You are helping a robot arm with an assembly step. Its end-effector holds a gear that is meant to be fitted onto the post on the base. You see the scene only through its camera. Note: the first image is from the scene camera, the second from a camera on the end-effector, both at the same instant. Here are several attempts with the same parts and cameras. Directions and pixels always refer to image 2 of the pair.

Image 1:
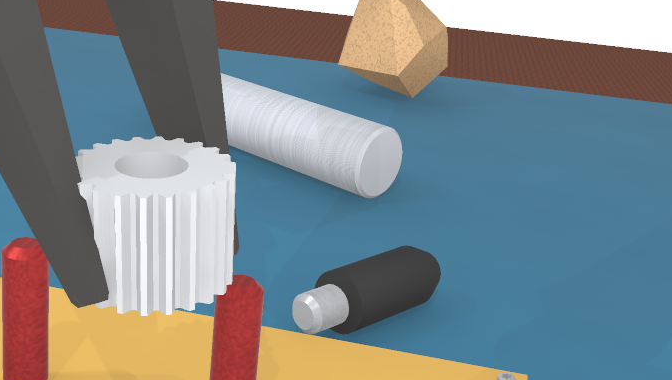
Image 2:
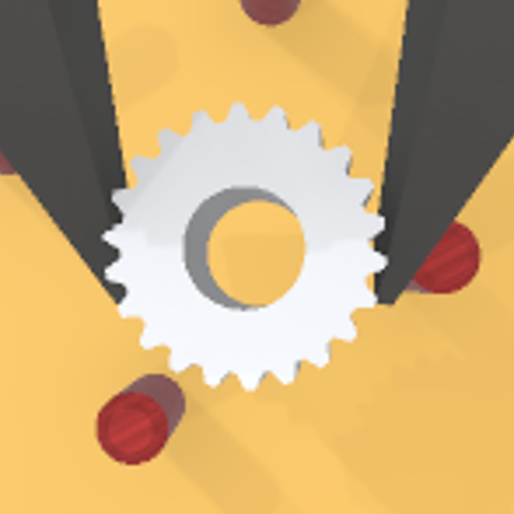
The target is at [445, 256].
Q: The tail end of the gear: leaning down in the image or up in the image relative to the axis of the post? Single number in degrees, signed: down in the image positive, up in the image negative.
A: +0.1
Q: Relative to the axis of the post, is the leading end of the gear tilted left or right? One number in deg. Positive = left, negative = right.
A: -3.7
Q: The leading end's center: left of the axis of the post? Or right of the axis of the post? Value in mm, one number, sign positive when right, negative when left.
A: -25.3
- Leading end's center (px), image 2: [259, 253]
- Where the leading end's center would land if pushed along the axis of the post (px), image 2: [259, 255]

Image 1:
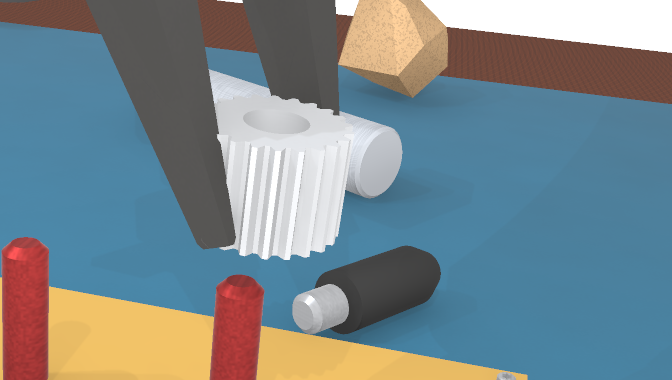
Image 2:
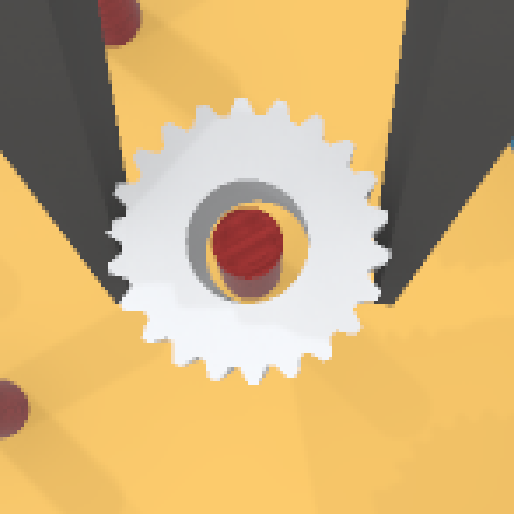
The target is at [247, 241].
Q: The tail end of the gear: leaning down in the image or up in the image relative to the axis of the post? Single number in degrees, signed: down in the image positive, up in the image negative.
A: +4.3
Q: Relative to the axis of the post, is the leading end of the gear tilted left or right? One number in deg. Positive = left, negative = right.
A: -2.4
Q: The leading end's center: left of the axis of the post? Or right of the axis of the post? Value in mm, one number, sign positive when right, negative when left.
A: +1.5
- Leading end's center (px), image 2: [257, 253]
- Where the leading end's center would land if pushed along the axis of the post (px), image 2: [258, 267]

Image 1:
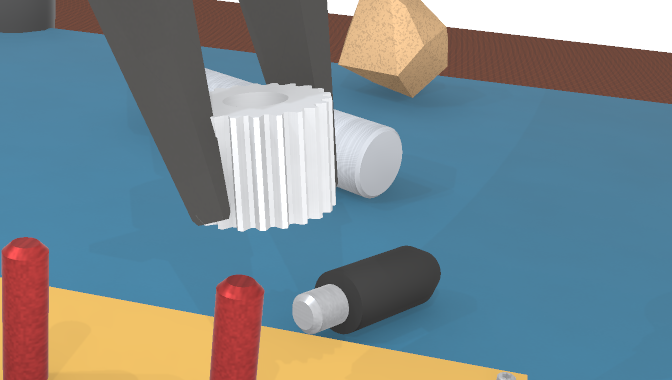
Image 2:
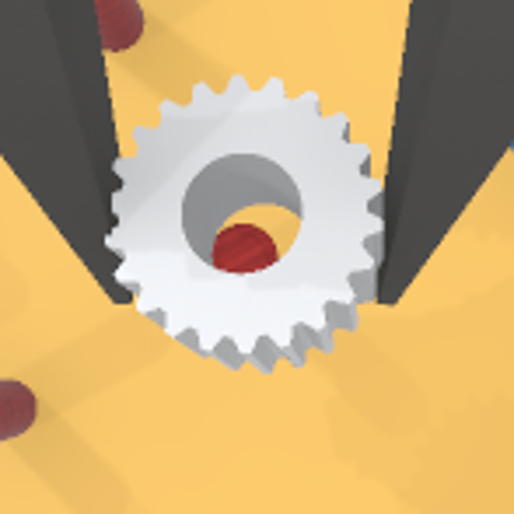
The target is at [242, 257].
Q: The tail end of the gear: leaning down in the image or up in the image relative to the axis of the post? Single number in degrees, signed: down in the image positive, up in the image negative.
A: -7.1
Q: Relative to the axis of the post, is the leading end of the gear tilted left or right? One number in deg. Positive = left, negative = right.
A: -4.1
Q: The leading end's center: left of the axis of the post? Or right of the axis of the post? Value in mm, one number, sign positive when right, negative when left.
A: +3.6
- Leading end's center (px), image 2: [263, 254]
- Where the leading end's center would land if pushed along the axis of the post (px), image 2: [267, 263]
